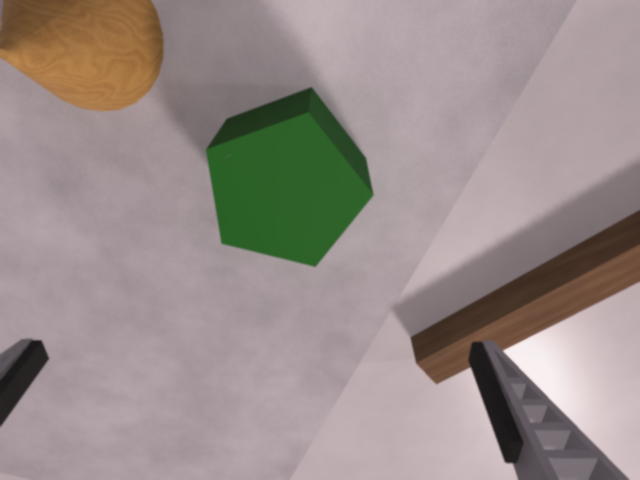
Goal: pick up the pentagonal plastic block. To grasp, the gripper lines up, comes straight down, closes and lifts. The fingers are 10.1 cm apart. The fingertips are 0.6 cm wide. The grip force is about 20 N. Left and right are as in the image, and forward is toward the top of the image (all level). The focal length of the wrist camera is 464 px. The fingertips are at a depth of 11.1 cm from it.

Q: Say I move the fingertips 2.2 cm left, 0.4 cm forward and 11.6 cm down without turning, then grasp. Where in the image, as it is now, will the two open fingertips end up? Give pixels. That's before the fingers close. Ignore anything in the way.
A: [129, 160] and [353, 159]

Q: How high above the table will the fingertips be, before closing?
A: 2.0 cm

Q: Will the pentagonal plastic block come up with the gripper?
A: No.
